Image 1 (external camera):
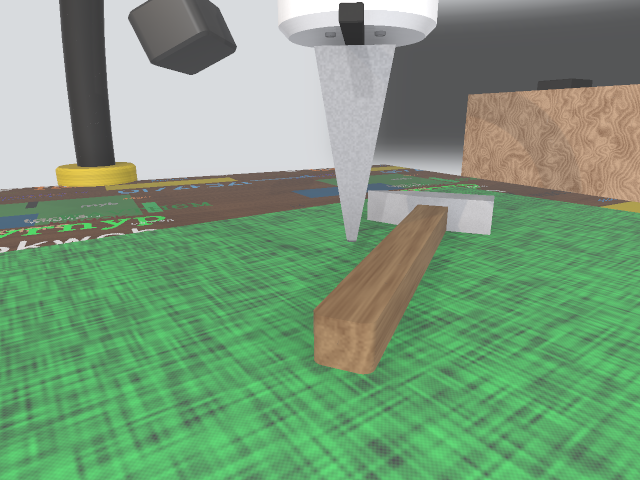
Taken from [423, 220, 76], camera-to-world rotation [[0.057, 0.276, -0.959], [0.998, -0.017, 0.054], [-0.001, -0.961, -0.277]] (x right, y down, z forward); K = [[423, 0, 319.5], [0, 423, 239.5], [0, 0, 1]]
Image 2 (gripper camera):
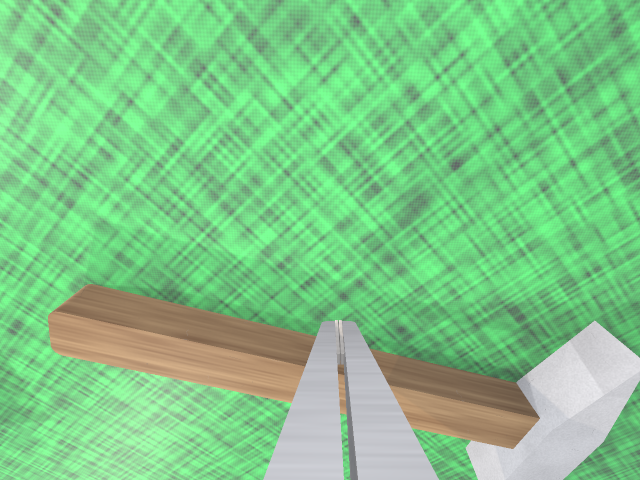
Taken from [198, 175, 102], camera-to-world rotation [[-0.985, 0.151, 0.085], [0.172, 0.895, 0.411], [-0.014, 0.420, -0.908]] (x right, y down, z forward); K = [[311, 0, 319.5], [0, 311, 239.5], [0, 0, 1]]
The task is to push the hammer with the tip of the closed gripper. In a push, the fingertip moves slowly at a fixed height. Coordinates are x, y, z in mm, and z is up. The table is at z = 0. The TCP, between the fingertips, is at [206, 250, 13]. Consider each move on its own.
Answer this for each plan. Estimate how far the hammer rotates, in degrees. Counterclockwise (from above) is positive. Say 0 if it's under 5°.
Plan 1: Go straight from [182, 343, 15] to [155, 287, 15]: -37
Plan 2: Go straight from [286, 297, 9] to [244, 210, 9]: -24
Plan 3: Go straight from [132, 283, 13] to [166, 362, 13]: 52
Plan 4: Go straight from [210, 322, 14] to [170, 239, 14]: -45
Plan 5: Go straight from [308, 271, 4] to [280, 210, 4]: -16
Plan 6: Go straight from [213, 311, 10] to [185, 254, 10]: -33
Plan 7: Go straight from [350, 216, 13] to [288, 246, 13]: 0
